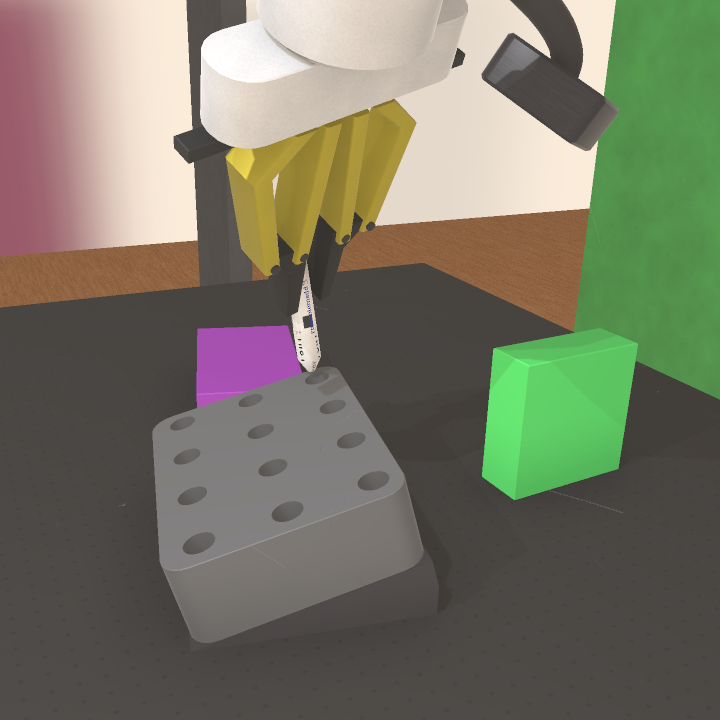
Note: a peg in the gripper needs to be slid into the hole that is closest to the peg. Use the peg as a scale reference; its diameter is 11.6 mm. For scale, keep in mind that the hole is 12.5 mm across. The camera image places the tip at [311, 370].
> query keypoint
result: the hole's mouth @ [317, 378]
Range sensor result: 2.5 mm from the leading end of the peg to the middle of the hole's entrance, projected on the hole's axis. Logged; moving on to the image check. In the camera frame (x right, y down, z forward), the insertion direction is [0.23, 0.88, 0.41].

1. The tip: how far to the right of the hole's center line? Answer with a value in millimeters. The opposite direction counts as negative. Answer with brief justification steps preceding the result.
Tip at [311, 370], hole at [317, 378]
Gap along the axis ≈ 2.5 mm
Pushed straight in, it lands at [312, 374]
Its miss has a component of 3.2 px left
Scale that way ≈ 2.0 px/mm
Offset = 3.2 / 2.0 = 1.6 mm
Final answer: -1.6
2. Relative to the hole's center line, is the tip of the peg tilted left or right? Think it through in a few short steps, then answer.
Tip at [311, 370]
30 mm back along its center line: [302, 313]
If it were straight, that would be at [295, 316]
The difference has a component of 7.6 px right
At about 2.05 px/mm, that's 7.6 / 2.05 = 3.7 mm
Its rear end leans asin(3.7 / 30) = 7° that way, so its tip points left
Final answer: left
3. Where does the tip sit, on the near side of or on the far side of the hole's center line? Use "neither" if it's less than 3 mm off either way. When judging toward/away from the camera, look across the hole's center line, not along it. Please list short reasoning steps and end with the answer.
Tip at [311, 370], hole at [317, 378]
Gap along the axis ≈ 2.5 mm
Pushed straight in, it lands at [312, 374]
Its miss has a component of 4.5 px to the far side
Scale that way ≈ 0.84 px/mm
Offset = 4.5 / 0.84 = 5.4 mm
Final answer: far side
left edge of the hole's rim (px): [304, 381]
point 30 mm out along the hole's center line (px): [301, 324]
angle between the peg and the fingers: 38°
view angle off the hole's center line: 65°
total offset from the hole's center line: 5.6 mm
